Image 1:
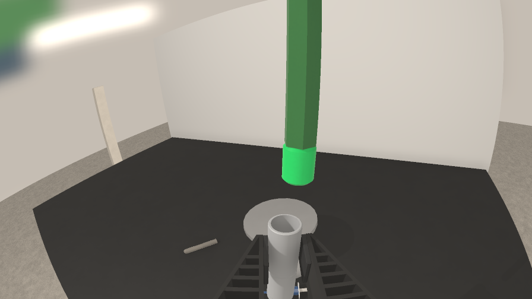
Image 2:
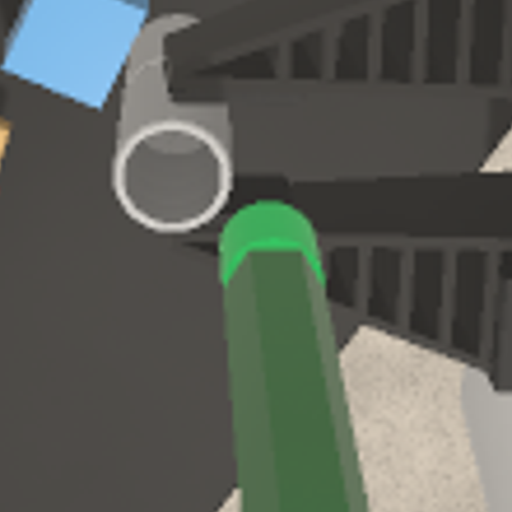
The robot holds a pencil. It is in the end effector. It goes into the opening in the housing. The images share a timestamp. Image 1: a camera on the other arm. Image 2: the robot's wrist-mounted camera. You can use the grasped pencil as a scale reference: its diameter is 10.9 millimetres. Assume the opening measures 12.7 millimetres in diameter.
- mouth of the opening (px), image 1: (285, 223)
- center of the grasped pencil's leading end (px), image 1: (297, 179)
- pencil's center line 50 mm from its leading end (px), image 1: (303, 23)
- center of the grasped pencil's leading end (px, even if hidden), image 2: (267, 244)
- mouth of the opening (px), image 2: (172, 177)
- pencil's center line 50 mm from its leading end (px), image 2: (297, 453)
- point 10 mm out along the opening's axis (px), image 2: (171, 204)
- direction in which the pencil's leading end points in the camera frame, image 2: [-0.03, -0.35, 0.94]
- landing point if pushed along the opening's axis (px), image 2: (260, 163)
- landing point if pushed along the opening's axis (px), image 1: (292, 240)

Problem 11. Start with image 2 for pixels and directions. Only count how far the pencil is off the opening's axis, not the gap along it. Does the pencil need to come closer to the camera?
No.

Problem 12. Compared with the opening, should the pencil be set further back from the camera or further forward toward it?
Further back

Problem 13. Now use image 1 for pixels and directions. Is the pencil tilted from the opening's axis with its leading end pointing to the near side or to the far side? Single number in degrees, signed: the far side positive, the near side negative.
+1.1

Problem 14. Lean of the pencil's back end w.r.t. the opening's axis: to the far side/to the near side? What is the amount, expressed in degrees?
near side, 1.1°
